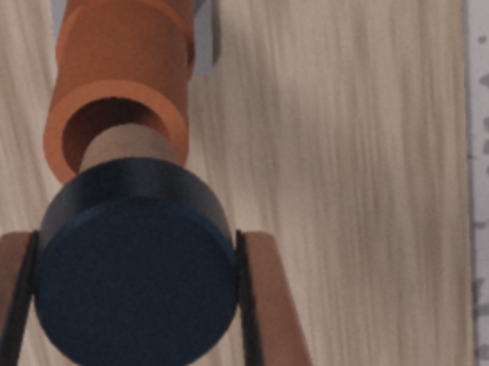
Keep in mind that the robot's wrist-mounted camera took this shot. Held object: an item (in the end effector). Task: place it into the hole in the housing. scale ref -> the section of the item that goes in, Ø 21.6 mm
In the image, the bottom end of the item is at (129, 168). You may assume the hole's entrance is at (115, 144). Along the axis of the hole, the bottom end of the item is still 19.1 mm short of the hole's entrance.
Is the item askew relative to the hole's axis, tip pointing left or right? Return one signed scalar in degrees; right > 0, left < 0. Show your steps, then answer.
Tip at (129, 168)
30 mm back along its center line: (135, 256)
If it were straight, that would be at (121, 275)
The difference has a component of 12.5 px right
At about 6.48 px/mm, that's 12.5 / 6.48 = 1.9 mm
Its tail end leans asin(1.9 / 30) = 4° that way, so its tip points left
Final answer: -4
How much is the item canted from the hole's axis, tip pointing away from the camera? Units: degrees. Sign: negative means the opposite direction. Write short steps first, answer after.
If it were straight, the item would be seen about 33° from end-on
It's seen about 27° from end-on
Its tail end leans 33 - 27 = 6° towards the camera, so its tip points away from the camera
Final answer: 6
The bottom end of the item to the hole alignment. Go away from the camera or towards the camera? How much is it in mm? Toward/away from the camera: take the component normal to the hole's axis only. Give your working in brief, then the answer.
Tip at (129, 168), hole at (115, 144)
Gap along the axis ≈ 19.1 mm
Pushed straight in, it lands at (133, 115)
Its miss has a component of 31.0 px towards the camera
Scale that way ≈ 4.27 px/mm
Offset = 31.0 / 4.27 = 7.3 mm
Final answer: 7.3 mm away
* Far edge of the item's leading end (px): (125, 210)
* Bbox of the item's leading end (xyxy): [82, 124, 176, 210]
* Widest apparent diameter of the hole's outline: 109 px
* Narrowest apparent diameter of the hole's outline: 93 px
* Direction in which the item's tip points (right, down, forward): [-0.08, -0.27, 0.96]
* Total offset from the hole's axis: 7.9 mm
